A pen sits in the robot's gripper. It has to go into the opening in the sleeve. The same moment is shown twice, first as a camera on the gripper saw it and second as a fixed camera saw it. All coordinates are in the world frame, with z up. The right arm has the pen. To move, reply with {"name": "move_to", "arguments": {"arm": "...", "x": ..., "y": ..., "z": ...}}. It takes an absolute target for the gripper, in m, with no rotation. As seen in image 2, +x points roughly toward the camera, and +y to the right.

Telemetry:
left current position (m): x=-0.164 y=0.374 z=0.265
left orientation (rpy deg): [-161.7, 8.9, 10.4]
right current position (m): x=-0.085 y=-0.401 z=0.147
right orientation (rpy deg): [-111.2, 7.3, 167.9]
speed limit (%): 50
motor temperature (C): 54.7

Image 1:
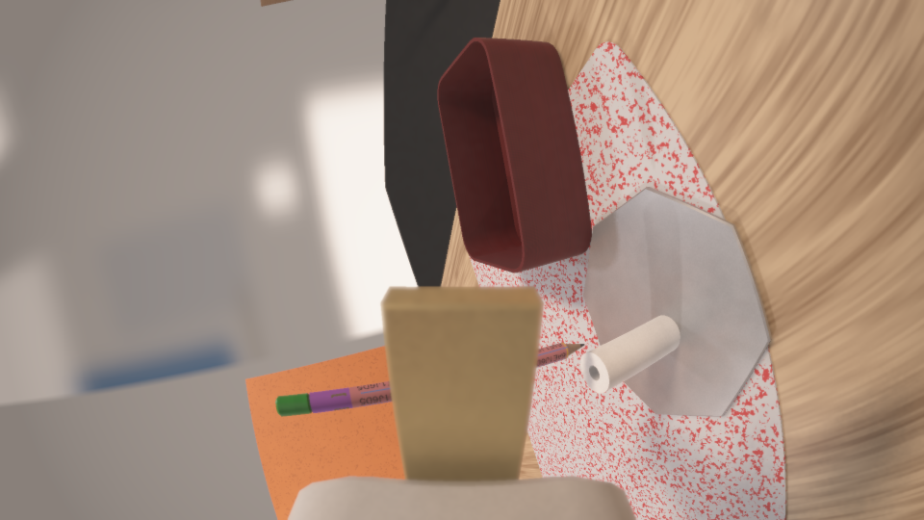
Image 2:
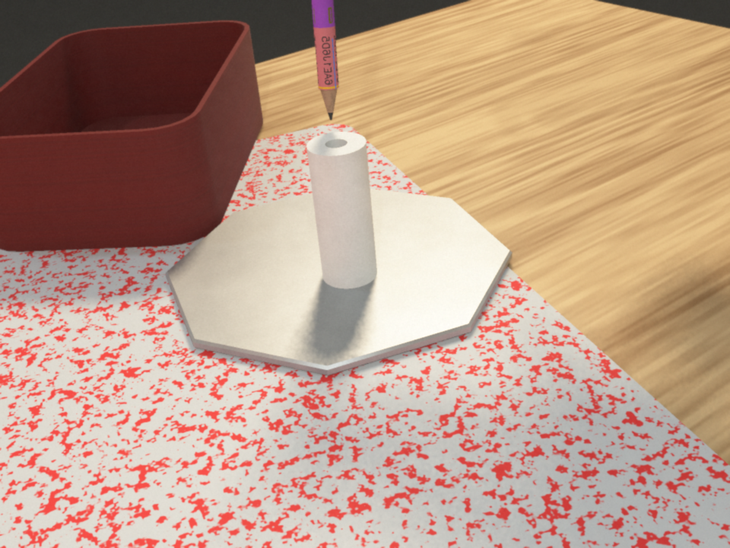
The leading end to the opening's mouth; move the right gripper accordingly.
{"name": "move_to", "arguments": {"arm": "right", "x": -0.069, "y": -0.398, "z": 0.144}}

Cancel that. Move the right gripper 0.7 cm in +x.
{"name": "move_to", "arguments": {"arm": "right", "x": -0.078, "y": -0.401, "z": 0.147}}
